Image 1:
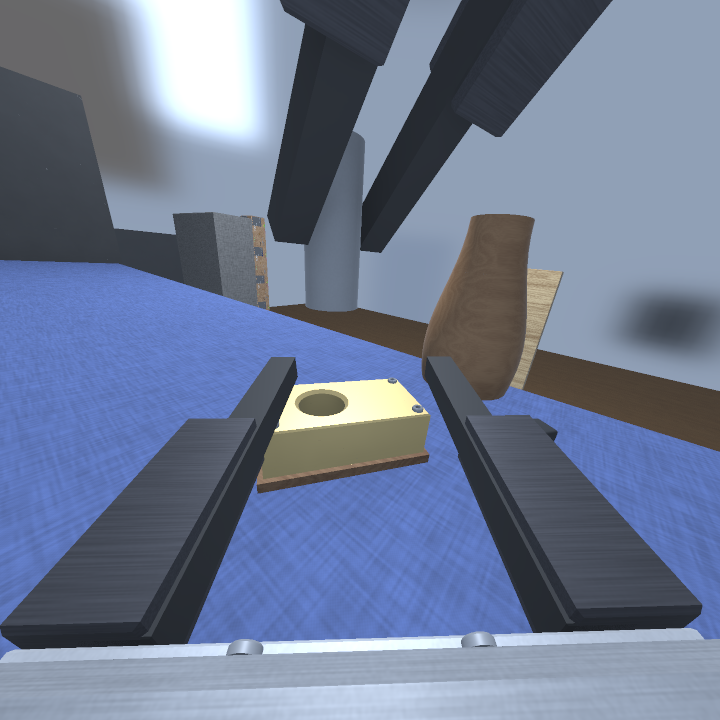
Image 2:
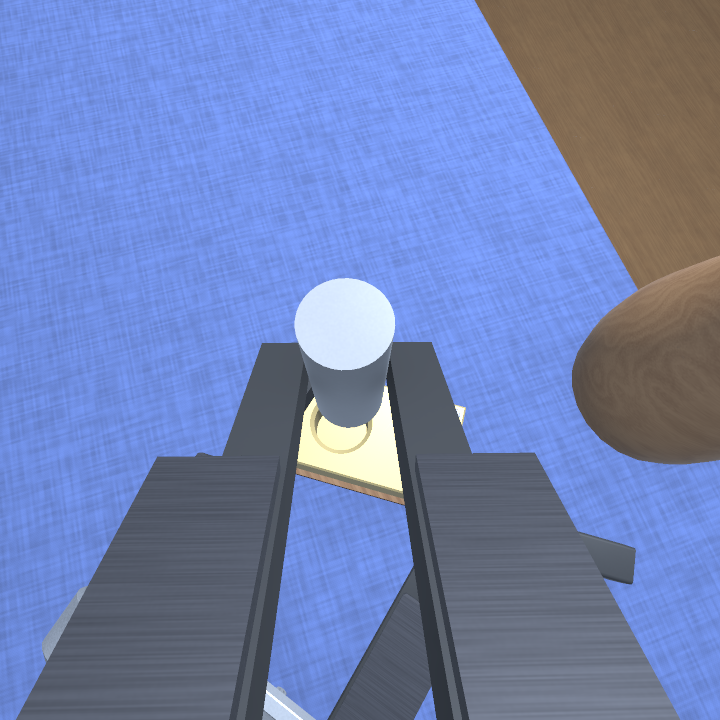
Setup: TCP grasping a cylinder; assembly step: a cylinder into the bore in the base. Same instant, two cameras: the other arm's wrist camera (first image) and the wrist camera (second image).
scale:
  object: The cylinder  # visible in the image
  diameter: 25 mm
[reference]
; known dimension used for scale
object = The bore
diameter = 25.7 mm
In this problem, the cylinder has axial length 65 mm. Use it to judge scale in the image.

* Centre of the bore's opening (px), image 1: (322, 401)
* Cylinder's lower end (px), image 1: (331, 306)
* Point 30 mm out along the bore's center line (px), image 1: (323, 351)
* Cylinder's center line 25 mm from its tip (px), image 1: (332, 251)
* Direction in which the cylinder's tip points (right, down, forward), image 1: [-0.06, 0.92, 0.38]
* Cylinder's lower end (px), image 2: (349, 394)
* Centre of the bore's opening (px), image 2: (341, 422)
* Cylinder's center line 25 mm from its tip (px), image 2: (347, 373)
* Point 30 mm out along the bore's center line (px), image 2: (340, 407)
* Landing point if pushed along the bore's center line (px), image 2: (348, 423)
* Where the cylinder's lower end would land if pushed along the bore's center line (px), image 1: (328, 400)

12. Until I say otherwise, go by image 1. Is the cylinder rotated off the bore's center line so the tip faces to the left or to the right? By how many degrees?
1° right

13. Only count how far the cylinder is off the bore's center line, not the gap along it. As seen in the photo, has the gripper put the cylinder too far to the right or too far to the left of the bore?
It has put it too far to the right.

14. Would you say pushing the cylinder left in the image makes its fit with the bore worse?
No

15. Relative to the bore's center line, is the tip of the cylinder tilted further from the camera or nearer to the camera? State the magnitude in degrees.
0°

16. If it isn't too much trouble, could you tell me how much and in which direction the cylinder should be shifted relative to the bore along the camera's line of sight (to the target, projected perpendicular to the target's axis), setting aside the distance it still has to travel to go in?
1.0 mm toward the camera

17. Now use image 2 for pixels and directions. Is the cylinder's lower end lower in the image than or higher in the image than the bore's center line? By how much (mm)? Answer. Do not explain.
0.7 mm lower
